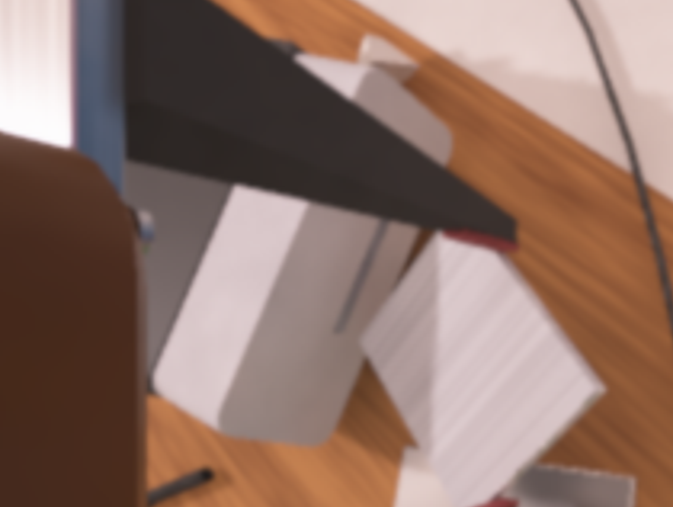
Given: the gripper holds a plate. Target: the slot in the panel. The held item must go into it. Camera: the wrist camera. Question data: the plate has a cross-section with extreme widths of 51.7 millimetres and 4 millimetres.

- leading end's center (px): [410, 275]
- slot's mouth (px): [372, 251]
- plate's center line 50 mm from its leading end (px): [502, 416]
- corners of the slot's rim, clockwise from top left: [401, 168], [410, 174], [342, 334], [332, 330]
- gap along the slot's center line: 0.022 m
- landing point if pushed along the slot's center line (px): [355, 255]
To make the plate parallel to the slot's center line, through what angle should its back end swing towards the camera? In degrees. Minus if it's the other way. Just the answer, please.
-3.0
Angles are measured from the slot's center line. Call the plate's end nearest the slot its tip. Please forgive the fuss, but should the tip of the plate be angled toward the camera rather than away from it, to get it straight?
Yes
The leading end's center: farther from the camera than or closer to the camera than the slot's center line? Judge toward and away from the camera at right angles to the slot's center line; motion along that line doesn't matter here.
closer
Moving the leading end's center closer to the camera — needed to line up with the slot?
no
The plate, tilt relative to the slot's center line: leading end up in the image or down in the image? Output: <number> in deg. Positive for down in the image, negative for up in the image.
-29.2
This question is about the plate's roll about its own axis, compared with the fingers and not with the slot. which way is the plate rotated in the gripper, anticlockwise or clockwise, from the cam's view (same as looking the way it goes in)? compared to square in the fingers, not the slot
clockwise
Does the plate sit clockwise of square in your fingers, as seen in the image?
Yes
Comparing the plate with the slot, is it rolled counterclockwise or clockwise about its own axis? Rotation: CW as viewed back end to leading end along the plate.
counterclockwise
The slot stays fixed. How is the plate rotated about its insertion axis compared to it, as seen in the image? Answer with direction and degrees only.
counterclockwise 14.5 degrees
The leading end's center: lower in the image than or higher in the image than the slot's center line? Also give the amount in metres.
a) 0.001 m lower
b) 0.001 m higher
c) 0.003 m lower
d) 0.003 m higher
c
